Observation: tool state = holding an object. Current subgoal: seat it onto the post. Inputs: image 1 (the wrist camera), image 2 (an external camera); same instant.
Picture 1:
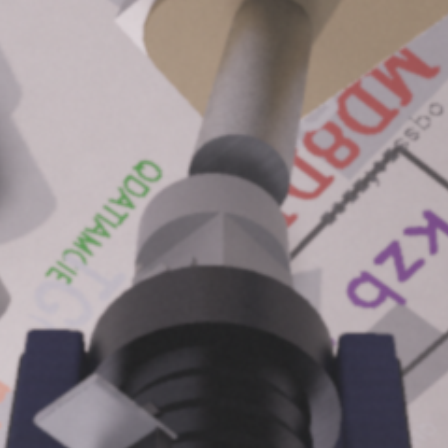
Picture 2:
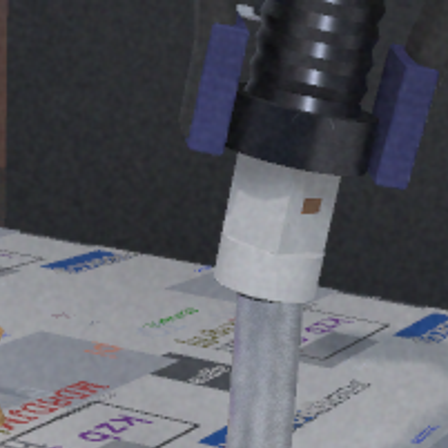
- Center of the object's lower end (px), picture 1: (213, 236)
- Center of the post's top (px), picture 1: (238, 180)
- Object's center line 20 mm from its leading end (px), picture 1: (212, 325)
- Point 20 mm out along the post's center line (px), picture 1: (221, 257)
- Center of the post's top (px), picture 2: (270, 294)
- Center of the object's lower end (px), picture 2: (264, 286)
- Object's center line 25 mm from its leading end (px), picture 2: (289, 167)
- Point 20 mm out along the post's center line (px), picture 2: (278, 200)
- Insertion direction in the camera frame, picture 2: [-0.09, 0.92, 0.37]
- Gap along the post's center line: 3.4 mm
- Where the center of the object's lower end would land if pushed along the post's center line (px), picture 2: (262, 302)
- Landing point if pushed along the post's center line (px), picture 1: (216, 223)
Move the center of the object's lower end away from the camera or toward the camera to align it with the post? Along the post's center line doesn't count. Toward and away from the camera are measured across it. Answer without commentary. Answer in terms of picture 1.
Toward
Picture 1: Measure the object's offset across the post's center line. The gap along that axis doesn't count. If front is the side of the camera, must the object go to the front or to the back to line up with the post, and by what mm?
To the front, 8.0 mm.
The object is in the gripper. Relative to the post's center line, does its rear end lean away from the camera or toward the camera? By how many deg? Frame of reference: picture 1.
1° away
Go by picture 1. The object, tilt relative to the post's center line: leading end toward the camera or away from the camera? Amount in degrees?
1° toward
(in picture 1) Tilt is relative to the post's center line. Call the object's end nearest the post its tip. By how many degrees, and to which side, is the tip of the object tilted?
7° to the left
